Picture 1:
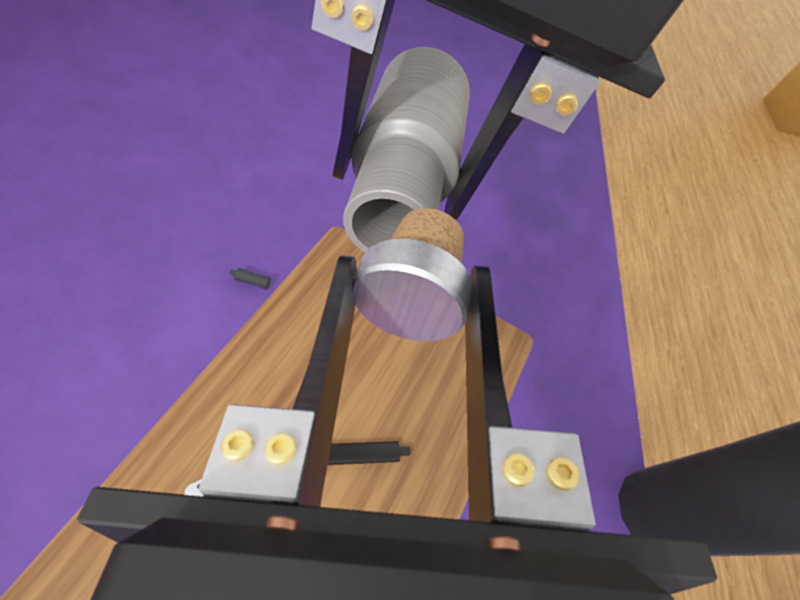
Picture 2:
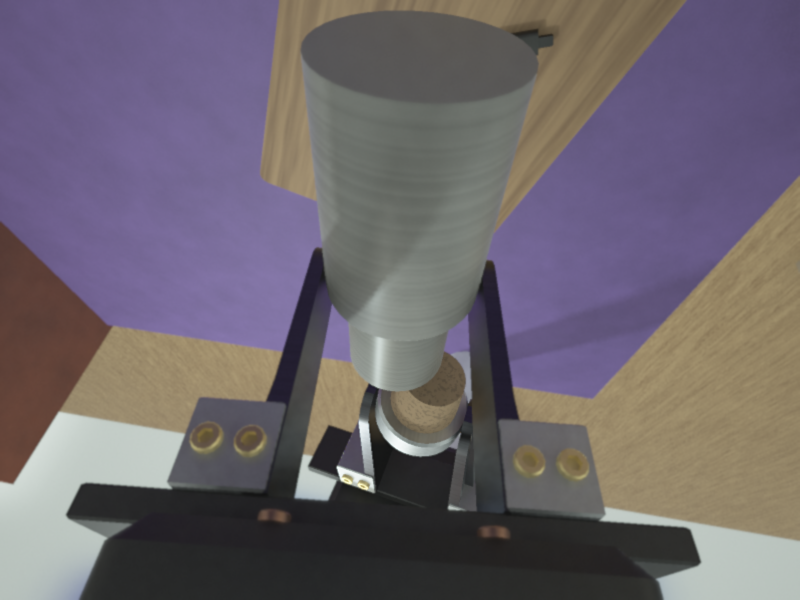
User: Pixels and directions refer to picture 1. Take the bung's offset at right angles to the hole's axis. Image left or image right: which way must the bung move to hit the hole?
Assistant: Image left
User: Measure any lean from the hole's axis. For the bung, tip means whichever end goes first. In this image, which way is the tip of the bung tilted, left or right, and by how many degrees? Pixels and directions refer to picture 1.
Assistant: Right, 6.1 degrees
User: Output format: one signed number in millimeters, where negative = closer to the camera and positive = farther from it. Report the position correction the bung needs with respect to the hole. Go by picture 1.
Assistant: 5
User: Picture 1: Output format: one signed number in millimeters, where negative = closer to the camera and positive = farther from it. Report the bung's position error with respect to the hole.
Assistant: -5
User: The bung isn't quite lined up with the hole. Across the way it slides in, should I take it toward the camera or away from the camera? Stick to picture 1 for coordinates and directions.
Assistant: away
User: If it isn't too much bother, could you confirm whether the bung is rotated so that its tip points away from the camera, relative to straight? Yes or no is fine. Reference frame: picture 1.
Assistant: No
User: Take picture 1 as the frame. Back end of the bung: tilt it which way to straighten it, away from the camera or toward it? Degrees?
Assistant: Toward the camera, 2.9°
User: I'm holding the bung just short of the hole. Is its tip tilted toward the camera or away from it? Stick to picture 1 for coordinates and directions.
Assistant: Toward the camera.
